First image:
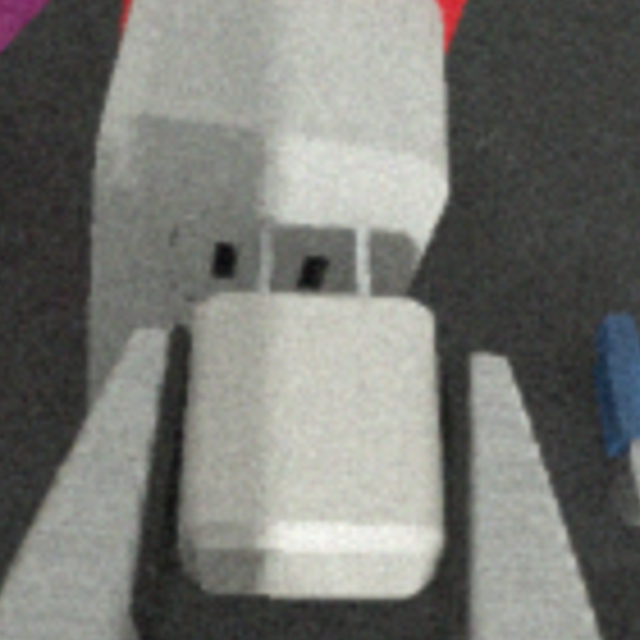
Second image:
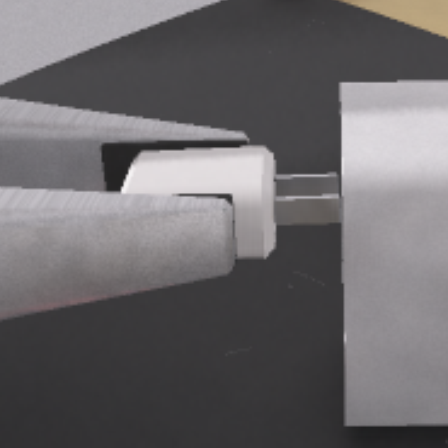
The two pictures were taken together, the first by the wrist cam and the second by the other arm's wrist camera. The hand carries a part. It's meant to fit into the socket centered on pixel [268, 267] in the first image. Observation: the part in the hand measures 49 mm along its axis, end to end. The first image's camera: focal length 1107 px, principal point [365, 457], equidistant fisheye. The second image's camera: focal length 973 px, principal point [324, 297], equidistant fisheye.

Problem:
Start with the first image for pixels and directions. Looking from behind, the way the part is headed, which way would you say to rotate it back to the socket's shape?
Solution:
Clockwise.

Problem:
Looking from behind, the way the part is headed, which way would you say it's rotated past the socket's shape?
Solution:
Counterclockwise.

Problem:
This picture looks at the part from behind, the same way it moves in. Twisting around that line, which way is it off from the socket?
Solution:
Counterclockwise.

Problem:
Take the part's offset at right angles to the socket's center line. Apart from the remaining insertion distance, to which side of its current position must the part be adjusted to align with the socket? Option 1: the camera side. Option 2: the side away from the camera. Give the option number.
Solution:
2

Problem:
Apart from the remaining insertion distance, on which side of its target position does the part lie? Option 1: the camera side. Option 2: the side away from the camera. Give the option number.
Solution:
1

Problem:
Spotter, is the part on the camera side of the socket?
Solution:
Yes

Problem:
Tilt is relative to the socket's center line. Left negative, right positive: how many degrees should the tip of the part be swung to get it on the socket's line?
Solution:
2°

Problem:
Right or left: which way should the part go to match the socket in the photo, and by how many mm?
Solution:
Left, 6.0 mm
